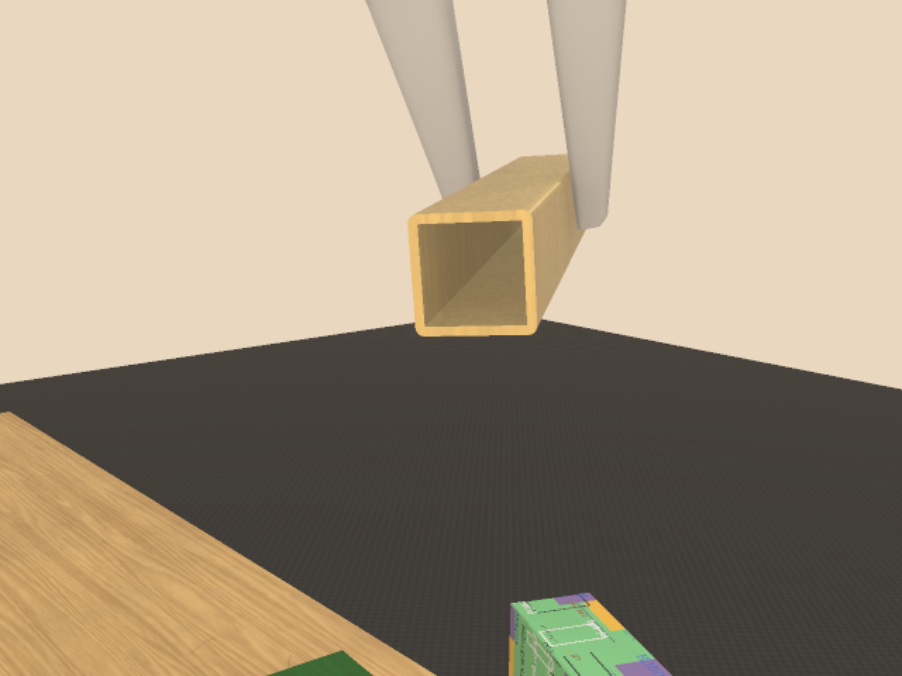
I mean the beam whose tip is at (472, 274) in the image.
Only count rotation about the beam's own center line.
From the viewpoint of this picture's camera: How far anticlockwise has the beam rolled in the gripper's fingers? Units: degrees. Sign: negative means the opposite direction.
-6
